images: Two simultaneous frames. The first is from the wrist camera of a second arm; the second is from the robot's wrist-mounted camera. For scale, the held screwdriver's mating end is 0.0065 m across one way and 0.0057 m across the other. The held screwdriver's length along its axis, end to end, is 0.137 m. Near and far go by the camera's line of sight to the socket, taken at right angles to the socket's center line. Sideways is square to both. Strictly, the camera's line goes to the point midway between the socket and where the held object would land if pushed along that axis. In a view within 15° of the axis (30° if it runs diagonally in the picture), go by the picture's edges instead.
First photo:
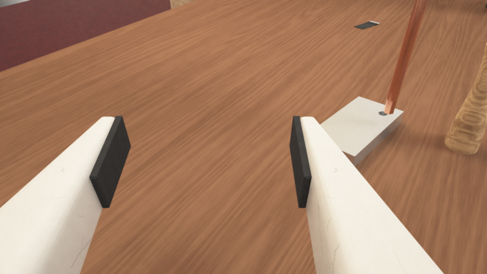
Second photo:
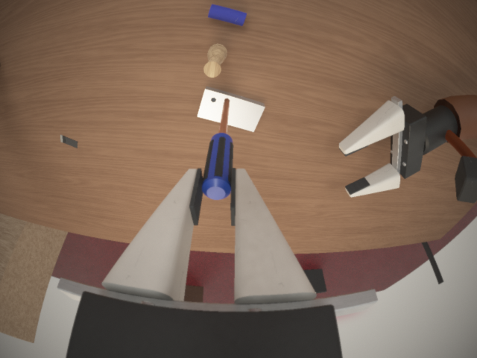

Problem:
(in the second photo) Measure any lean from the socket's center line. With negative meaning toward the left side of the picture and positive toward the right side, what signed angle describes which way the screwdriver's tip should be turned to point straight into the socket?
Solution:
-2°
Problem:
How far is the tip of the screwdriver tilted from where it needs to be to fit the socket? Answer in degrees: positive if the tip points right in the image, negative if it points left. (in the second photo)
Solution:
+2°
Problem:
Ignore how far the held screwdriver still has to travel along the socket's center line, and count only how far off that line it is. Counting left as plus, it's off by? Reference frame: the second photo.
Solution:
-14.4 mm
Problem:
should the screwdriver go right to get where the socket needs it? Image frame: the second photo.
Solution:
no
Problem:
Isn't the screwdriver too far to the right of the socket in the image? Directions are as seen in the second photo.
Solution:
Yes
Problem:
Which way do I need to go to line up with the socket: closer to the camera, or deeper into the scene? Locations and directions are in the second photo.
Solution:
Deeper into the scene.
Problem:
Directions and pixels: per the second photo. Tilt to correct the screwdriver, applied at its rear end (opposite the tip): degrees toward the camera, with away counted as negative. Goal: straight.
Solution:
-3°
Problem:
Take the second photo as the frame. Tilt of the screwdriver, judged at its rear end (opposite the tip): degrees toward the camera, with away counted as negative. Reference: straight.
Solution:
3°
